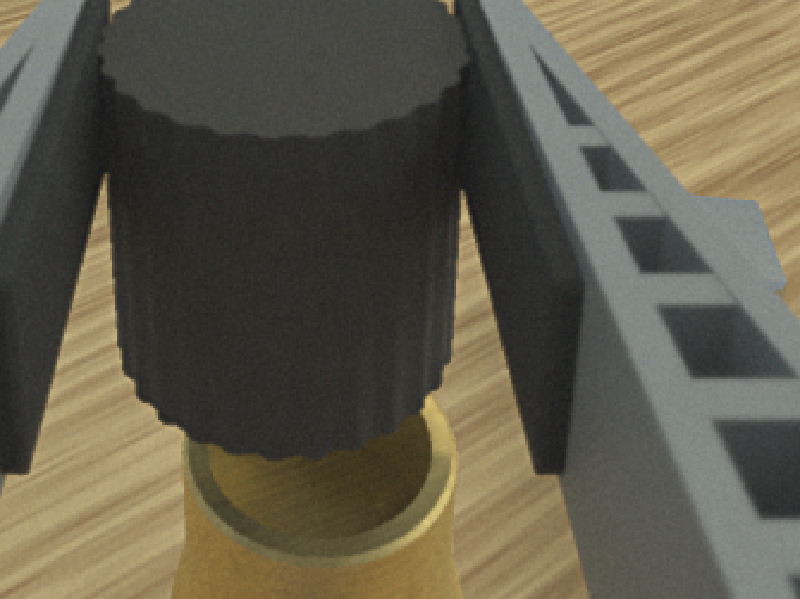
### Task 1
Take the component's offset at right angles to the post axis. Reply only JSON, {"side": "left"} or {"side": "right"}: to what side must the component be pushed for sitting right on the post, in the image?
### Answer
{"side": "right"}
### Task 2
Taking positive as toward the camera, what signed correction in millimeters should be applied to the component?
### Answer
+3.5 mm
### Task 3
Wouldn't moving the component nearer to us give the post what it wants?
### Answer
Yes
